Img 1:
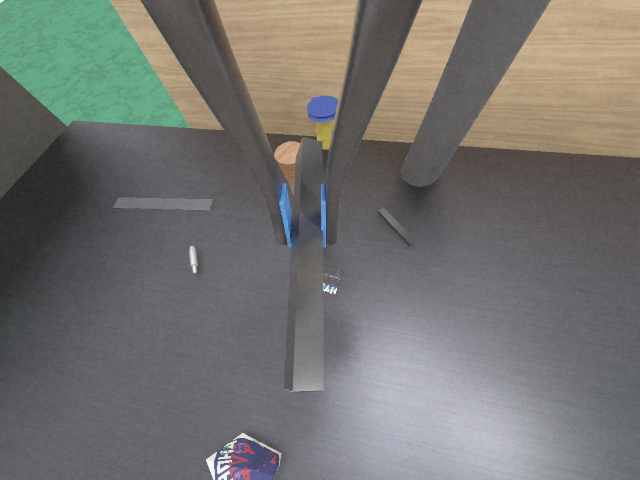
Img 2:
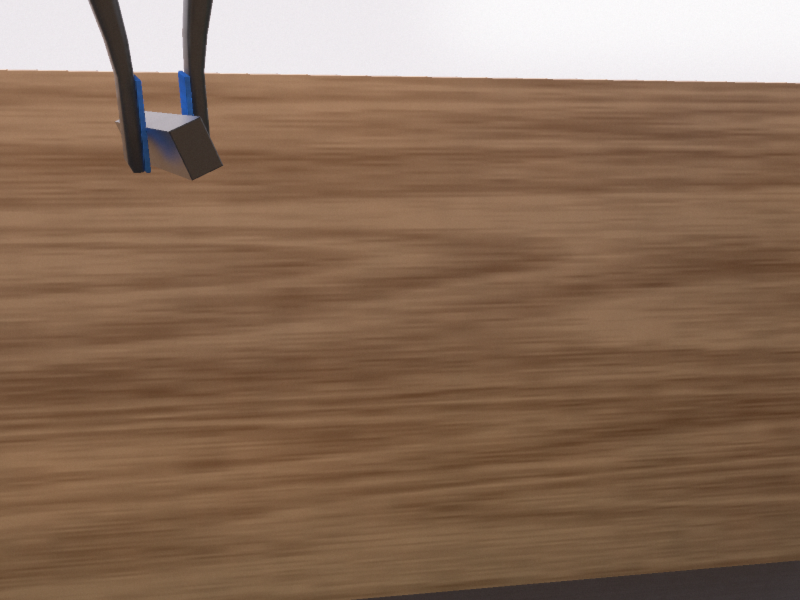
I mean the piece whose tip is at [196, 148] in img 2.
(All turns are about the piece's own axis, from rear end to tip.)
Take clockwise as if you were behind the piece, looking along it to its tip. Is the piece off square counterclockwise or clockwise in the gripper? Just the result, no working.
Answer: clockwise
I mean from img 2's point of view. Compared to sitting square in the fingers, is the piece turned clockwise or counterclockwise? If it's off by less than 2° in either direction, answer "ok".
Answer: counterclockwise
